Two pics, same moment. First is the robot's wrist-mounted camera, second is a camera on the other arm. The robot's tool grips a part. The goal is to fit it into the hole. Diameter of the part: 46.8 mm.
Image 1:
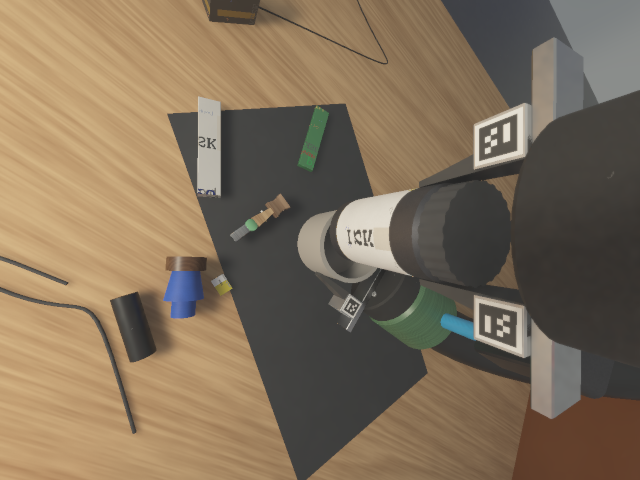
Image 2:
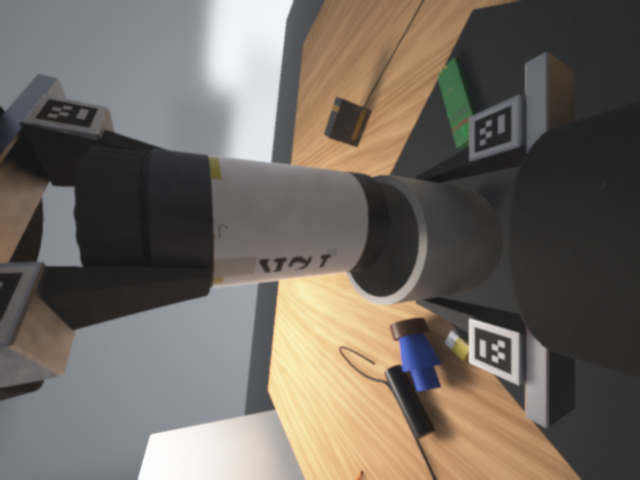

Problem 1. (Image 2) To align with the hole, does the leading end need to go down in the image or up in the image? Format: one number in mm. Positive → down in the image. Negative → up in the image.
8.1

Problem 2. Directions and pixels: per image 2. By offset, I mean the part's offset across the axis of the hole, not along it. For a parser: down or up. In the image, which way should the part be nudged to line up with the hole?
down

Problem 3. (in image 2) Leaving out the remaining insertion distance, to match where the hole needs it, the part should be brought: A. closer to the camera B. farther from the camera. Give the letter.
A

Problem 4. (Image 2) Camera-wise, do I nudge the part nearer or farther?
nearer

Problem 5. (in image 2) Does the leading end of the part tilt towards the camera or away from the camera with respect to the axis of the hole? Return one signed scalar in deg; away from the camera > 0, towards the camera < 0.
1
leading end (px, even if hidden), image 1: (355, 231)
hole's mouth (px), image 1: (354, 245)
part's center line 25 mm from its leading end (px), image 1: (375, 231)
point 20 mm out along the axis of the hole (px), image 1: (369, 246)
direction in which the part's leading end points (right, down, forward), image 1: [-0.40, -0.05, 0.91]
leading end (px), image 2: (358, 222)
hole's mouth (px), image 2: (373, 240)
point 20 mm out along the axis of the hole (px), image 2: (336, 240)
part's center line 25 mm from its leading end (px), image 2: (312, 222)
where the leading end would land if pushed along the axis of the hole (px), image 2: (363, 222)
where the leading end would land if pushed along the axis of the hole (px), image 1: (353, 231)
